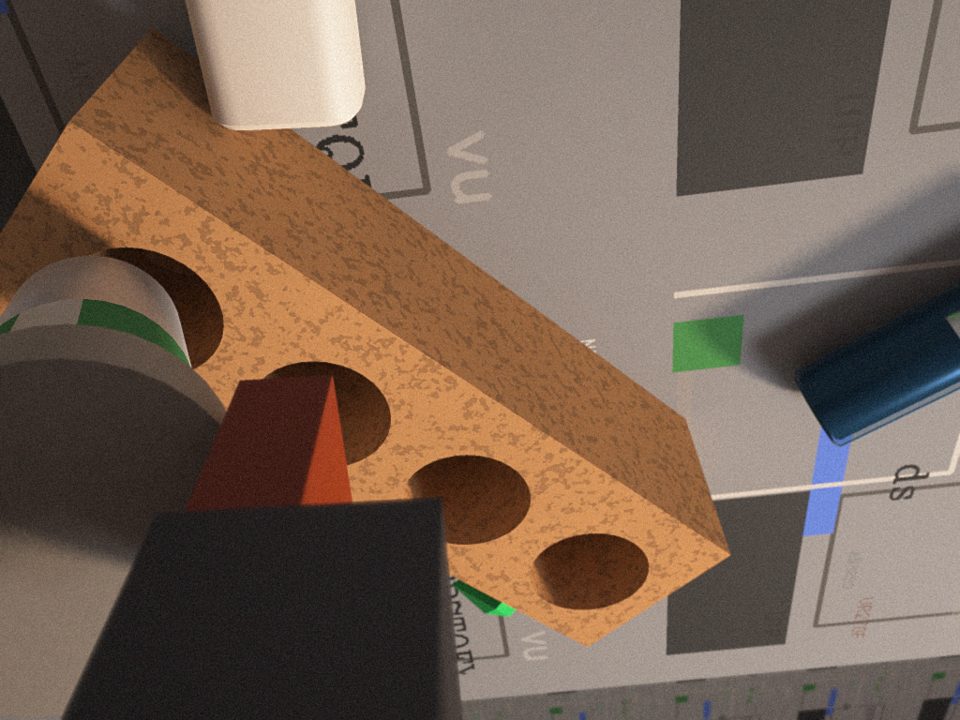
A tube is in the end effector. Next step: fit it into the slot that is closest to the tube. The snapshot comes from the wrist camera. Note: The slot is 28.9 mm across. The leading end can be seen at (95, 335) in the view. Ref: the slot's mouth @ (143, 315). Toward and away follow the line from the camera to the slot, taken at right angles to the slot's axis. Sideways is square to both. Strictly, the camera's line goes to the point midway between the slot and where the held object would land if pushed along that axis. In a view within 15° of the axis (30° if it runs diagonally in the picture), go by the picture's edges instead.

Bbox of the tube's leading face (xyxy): [13, 263, 172, 405]
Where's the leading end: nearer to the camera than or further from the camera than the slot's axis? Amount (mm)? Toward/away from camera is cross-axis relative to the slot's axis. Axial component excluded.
Nearer, 0.3 mm
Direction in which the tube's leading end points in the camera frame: [-0.36, -0.24, 0.90]
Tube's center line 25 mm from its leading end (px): (89, 374)
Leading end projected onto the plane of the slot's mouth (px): (115, 300)
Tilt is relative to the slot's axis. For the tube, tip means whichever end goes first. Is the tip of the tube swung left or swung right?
It's swung left.
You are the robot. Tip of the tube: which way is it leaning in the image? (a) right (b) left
b
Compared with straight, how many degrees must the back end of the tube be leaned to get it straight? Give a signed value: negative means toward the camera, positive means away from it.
+29°
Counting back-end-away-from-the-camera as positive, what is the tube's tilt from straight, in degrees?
-29 degrees
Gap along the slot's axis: 10.9 mm
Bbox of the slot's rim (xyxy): [61, 247, 223, 376]
